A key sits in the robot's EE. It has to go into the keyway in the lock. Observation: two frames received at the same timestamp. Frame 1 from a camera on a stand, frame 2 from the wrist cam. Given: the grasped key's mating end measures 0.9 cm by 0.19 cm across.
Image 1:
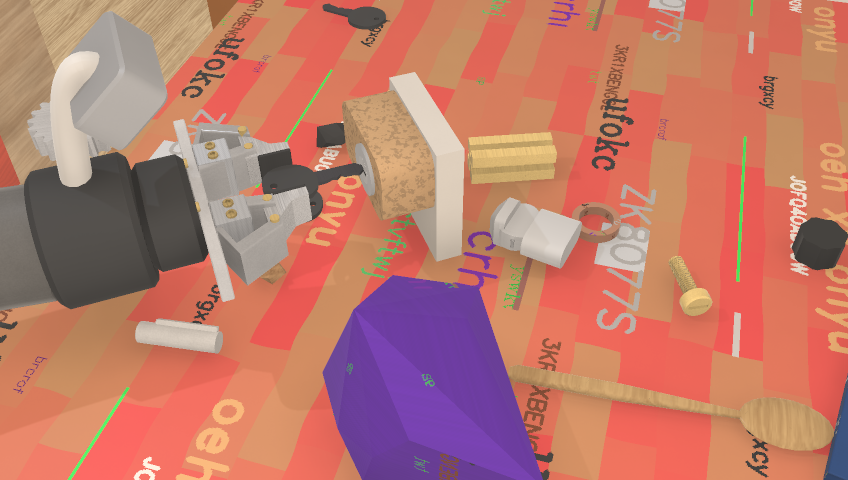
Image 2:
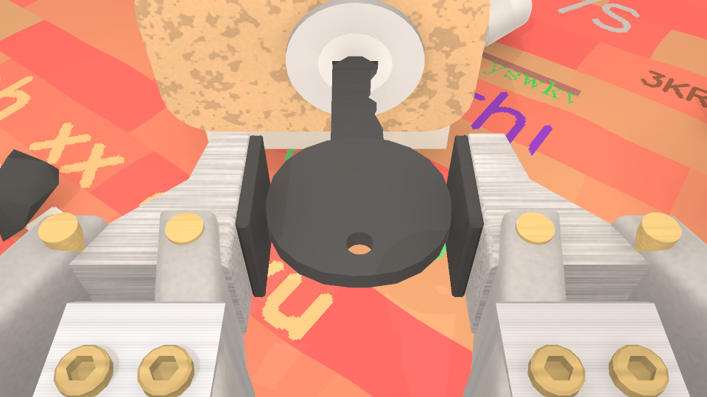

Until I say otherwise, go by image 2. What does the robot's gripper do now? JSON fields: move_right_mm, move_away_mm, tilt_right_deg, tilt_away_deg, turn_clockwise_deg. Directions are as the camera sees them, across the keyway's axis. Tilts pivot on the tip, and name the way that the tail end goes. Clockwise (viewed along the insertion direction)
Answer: {"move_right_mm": 0.0, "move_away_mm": 1.3, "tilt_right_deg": -1, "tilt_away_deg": 2, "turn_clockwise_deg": 0}
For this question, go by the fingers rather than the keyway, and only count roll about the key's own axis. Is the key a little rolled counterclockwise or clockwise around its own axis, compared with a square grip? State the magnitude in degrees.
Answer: 0°
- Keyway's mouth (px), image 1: (363, 170)
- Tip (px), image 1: (362, 168)
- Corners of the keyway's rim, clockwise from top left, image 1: (360, 163), (365, 173), (366, 176), (360, 166)
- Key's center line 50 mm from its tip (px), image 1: (268, 189)
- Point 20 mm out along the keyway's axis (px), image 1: (326, 179)
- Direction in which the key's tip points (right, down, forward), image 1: [0.93, -0.24, 0.27]
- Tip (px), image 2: (355, 60)
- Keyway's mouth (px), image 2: (355, 65)
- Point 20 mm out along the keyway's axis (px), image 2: (355, 133)
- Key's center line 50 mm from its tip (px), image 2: (359, 265)
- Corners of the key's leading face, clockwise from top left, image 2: (348, 56), (362, 56), (361, 64), (348, 64)
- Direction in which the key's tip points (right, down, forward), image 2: [-0.01, -0.73, 0.68]
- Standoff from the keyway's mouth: 0.2 mm
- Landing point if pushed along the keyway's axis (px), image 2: (355, 59)
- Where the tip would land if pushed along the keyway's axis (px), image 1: (363, 168)
